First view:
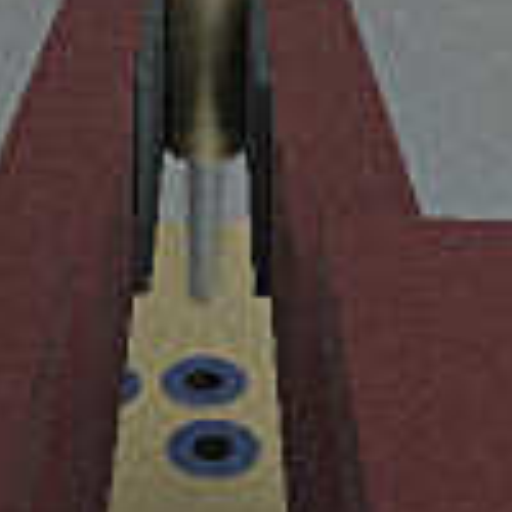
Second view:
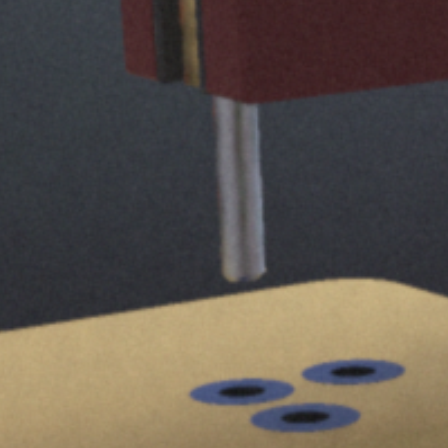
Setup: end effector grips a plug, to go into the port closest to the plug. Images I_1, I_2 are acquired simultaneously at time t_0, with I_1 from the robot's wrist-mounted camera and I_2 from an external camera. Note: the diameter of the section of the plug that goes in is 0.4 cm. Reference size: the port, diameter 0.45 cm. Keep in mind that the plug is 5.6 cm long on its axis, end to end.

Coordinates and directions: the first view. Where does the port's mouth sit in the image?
(204, 381)
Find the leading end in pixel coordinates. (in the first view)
(204, 298)
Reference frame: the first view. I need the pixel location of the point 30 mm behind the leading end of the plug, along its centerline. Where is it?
(205, 41)
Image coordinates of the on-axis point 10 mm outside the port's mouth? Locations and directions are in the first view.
(204, 300)
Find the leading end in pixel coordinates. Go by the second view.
(243, 278)
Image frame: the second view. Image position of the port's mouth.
(242, 391)
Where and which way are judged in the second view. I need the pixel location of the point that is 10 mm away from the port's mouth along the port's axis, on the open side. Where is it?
(237, 286)
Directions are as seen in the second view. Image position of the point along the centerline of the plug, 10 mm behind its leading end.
(238, 169)
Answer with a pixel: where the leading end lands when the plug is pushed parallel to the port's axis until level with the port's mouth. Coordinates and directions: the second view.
(248, 390)
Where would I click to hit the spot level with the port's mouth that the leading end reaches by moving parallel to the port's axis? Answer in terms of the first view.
(204, 384)
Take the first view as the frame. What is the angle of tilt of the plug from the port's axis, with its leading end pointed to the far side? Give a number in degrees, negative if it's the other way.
-1
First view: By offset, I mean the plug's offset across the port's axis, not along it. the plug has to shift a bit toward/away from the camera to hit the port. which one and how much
away, 1 mm
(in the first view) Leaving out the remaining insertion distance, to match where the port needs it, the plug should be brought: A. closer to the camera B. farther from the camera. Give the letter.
B
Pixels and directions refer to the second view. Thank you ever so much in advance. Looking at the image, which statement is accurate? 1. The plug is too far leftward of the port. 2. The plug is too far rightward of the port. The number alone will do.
2
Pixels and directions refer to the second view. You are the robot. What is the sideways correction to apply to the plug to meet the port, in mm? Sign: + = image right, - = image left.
-1 mm
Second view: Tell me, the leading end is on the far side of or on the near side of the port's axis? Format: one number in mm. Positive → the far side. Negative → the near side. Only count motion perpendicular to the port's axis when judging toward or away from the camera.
0
